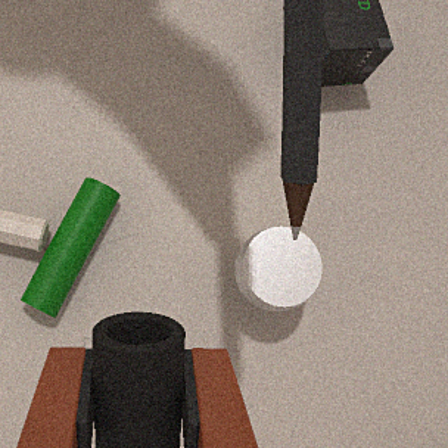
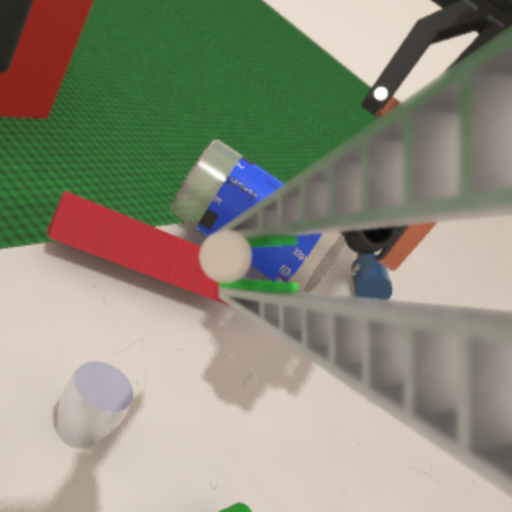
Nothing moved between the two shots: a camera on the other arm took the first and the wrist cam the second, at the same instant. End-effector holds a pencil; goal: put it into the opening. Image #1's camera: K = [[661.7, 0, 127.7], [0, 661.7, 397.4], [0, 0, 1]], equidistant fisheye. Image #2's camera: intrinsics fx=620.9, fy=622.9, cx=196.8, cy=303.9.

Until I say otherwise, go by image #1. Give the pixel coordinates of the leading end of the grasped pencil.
(295, 239)
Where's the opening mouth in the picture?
(138, 329)
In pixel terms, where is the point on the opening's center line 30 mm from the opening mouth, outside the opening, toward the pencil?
(139, 134)
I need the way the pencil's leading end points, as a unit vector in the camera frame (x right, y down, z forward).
[0.05, 0.82, 0.57]
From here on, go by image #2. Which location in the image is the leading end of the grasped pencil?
(230, 269)
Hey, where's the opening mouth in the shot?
(378, 229)
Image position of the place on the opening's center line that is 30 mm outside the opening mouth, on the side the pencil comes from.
(392, 224)
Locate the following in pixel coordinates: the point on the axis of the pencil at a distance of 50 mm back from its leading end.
(229, 266)
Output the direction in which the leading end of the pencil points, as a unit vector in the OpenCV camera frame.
[0.06, -0.04, 1.00]
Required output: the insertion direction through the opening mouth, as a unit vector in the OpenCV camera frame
[0.14, -0.07, 0.99]
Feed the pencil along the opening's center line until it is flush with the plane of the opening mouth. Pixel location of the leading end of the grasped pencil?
(230, 269)
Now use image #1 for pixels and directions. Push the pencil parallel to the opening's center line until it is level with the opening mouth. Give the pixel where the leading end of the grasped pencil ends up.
(294, 249)
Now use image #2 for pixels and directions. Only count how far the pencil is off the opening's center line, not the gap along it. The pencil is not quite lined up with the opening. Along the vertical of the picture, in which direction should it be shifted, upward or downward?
Upward
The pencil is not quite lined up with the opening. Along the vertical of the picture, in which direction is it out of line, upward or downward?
Downward
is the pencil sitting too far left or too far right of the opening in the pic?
too far left
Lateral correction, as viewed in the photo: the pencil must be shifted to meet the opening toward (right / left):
Right
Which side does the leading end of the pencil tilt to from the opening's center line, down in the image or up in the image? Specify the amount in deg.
down, 2°
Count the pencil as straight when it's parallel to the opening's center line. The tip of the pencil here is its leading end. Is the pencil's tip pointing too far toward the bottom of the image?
Yes
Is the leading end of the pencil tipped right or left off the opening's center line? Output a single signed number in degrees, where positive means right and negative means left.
-5
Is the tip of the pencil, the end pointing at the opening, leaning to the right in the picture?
No
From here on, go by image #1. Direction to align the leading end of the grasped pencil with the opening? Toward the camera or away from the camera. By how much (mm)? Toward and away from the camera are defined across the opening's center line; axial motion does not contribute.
toward, 48.1 mm
